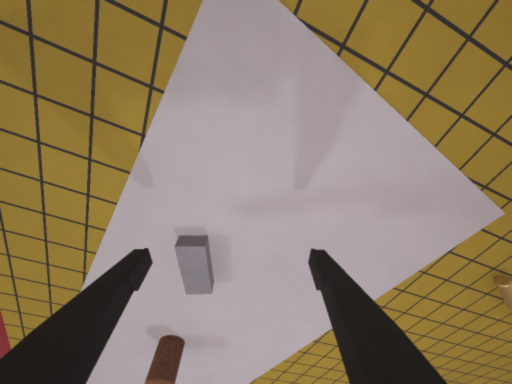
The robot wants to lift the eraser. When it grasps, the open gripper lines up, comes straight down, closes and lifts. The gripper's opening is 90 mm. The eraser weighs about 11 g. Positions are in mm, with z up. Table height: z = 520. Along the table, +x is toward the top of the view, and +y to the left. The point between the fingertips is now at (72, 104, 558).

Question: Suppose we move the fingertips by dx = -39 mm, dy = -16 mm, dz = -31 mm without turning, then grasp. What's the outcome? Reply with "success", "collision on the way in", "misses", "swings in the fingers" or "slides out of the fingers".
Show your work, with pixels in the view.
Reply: Open fingertips: (200, 260) and (313, 261)
Their height above the table: 7 mm
Way in: a finger hits the eraser at (197, 270).
Answer: collision on the way in

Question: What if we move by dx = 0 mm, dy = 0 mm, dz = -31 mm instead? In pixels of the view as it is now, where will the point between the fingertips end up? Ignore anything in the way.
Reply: (234, 221)
